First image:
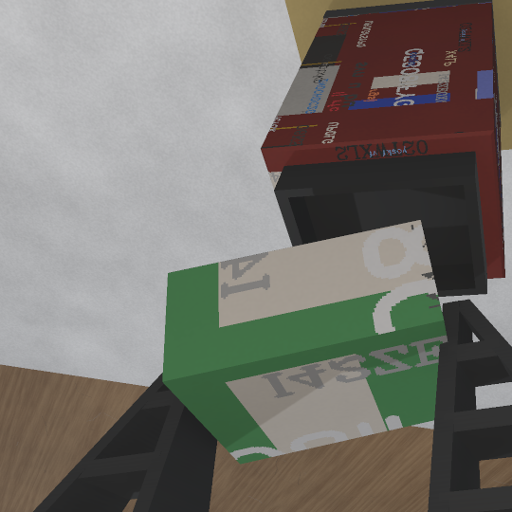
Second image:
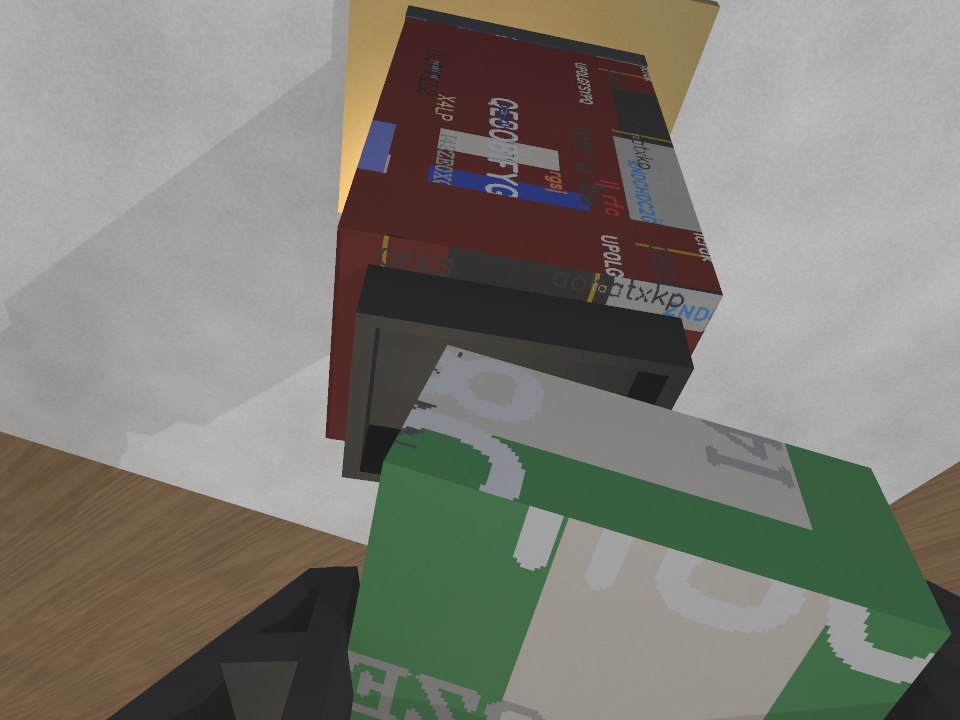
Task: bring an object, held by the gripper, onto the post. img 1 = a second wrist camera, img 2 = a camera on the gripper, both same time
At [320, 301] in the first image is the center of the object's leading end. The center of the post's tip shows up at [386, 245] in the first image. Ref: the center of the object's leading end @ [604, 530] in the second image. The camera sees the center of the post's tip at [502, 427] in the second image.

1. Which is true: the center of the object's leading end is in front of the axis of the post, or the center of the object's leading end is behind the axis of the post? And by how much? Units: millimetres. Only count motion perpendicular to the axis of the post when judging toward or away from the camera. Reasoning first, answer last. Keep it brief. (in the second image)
The second image: leading end at [604, 530], post at [502, 427]
The first image: leading end at [320, 301], post at [386, 245]
Let g be the gap along the axis, d the offset away from the second image's camera, and s the offset to the right in the second image
s ≈ 11.0 mm
In the second image it looks 10.7 mm out along the axis: 0.75 g + 0.66 d - 0.06 s = 10.7
In the first image it looks 12.1 mm out along the axis: 0.62 g - 0.65 d + 0.44 s = 12.1
Solving: g = 13.6 mm, d = 1.8 mm
Answer: behind, 1.8 mm

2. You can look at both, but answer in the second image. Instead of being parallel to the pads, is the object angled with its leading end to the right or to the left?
right

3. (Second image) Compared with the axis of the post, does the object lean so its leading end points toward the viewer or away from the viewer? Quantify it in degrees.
away, 17°

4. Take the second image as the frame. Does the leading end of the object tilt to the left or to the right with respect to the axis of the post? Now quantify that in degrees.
right, 8°

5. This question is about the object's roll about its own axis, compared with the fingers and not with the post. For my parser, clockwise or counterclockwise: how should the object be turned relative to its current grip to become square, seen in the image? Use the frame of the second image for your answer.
counterclockwise

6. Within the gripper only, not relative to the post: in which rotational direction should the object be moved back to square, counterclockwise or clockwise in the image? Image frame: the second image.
Counterclockwise
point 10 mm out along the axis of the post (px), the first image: [380, 278]
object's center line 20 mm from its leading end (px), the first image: [330, 398]
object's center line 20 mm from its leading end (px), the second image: [593, 687]
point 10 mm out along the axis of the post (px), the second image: [501, 495]
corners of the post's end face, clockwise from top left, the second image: [355, 312], [694, 368], [614, 515], [341, 477]
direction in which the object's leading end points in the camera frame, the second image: [0.19, -0.45, 0.87]
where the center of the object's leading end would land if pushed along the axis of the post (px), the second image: [594, 433]
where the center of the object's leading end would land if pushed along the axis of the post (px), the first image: [332, 254]

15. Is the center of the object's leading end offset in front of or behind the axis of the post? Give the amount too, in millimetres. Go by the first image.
behind, 5.3 mm

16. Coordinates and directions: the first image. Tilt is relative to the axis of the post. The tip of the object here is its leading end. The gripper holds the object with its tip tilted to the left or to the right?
The tip is tilted to the left.

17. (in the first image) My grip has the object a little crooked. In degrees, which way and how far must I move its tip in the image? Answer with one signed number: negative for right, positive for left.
-16°
